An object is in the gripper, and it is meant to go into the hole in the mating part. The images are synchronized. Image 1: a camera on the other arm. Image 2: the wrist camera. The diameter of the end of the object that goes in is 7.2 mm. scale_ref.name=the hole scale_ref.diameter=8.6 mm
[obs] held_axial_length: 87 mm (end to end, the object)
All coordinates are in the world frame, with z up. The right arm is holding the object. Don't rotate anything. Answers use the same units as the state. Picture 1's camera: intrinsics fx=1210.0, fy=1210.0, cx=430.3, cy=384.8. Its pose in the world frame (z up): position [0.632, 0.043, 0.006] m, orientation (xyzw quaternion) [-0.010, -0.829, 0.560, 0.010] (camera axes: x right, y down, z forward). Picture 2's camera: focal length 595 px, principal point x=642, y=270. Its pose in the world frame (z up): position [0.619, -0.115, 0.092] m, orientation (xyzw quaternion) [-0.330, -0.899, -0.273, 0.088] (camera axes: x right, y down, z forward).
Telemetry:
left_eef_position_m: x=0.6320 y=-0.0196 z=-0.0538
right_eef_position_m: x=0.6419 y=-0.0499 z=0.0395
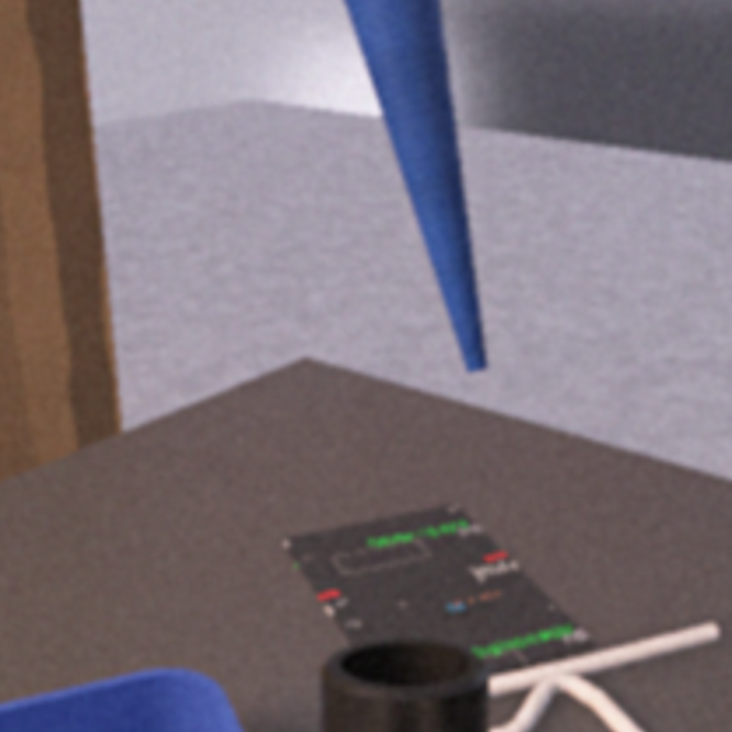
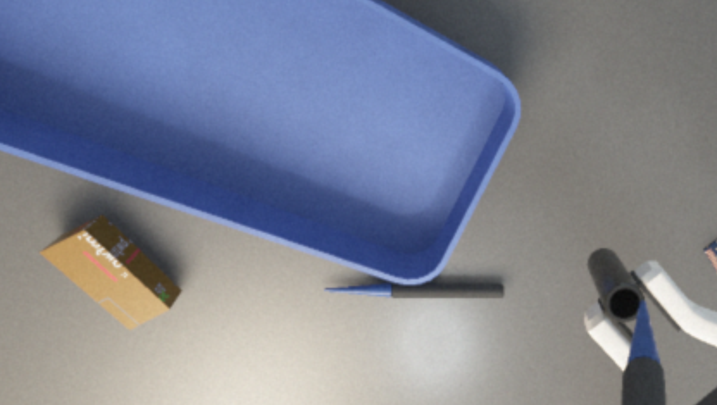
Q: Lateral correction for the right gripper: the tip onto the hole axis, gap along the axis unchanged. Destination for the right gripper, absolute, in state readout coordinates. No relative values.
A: x=0.6467 y=-0.0464 z=0.0405
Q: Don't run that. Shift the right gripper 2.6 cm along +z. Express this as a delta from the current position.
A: x=0.0000 y=0.0000 z=0.0260
